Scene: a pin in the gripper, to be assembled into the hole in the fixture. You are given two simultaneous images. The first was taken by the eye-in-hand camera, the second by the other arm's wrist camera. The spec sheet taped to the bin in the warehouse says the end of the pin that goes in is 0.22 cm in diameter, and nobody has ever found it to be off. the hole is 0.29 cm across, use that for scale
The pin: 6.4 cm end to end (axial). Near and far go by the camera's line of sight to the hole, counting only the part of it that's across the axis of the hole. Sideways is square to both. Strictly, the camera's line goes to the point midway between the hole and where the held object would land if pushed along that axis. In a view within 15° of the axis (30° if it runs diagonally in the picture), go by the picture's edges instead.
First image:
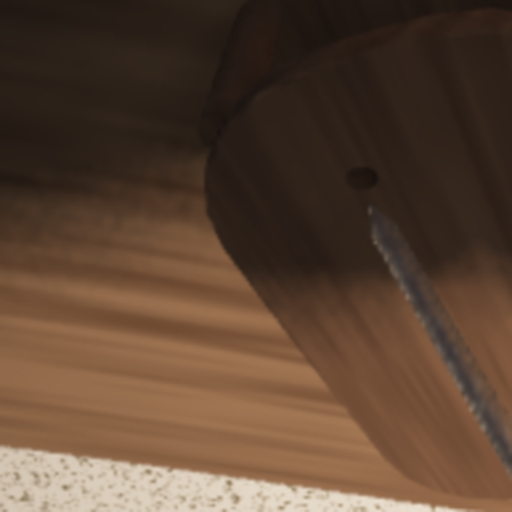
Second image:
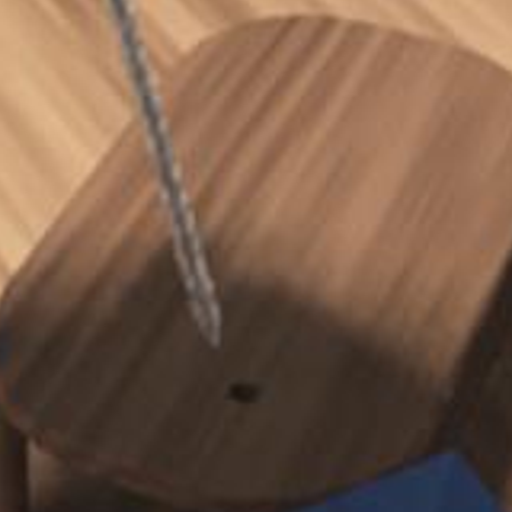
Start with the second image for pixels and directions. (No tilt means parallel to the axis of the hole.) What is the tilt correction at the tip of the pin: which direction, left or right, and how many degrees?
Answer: Left, 19°
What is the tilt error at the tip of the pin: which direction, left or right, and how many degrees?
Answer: Right, 19°
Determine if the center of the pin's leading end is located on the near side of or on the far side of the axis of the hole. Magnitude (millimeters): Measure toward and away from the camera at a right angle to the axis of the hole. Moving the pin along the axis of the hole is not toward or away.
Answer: near side, 1.5 mm
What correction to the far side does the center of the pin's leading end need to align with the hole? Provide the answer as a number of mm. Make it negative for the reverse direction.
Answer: 1.5
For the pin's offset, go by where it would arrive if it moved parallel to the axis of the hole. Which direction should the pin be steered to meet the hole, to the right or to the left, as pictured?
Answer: It should be steered to the right.
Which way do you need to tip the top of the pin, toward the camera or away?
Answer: toward
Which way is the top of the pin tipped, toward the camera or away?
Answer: away
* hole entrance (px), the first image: [361, 178]
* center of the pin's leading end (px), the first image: [369, 205]
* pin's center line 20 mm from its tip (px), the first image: [472, 382]
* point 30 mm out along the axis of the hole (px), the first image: [334, 465]
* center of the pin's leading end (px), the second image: [216, 349]
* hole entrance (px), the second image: [245, 392]
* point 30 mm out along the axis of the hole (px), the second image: [272, 131]
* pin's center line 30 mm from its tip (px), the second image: [126, 35]
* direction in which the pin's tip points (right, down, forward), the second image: [0.29, 0.90, 0.33]
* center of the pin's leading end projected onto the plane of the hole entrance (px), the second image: [212, 401]
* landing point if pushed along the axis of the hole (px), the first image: [376, 153]
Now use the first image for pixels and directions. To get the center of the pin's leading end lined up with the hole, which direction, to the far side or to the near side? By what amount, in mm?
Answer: far side, 3.1 mm
